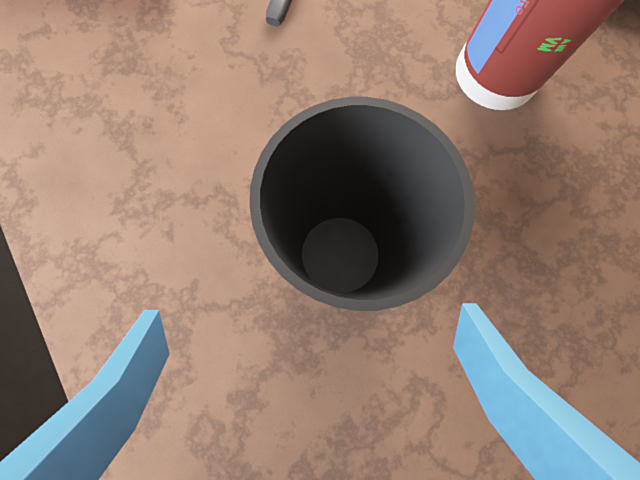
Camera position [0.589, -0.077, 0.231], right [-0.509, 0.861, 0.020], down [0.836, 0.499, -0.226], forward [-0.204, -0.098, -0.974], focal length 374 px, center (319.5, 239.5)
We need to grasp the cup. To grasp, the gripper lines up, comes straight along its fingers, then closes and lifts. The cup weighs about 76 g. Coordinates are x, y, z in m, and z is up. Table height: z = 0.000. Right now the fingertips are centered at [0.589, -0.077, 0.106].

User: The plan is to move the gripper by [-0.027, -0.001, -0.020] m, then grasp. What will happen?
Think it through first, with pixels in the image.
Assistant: Open fingertips: [224, 268] and [466, 264]
Their height above the table: 0.086 m
Way in: clear.
The fingers overlap it by 0.030 m from their tips.
Width at the pads: 0.065 m
Once gripped, the pads press on it about 20° from head-on.
Weight: about 76 g
Center of mass: [347, 235]
The pads can hold that.
Answer: It's held firmly, and lifts cleanly.

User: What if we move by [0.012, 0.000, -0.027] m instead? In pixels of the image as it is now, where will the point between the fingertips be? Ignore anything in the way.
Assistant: [297, 357]

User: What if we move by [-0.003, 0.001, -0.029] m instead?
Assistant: [318, 324]
